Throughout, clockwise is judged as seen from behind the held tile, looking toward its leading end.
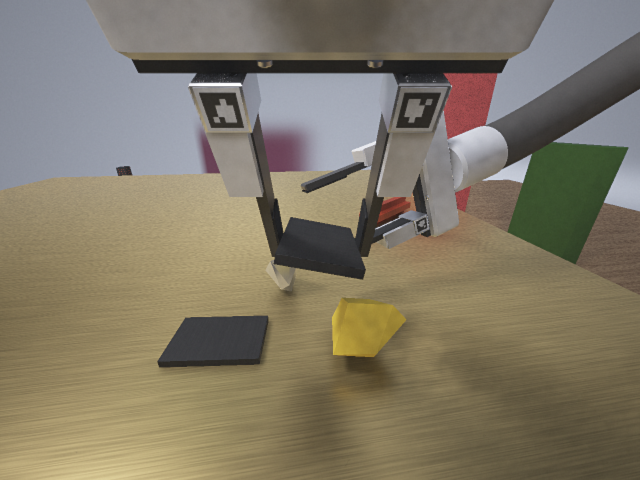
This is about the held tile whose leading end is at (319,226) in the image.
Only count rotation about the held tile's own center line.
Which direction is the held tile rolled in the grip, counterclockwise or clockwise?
Clockwise
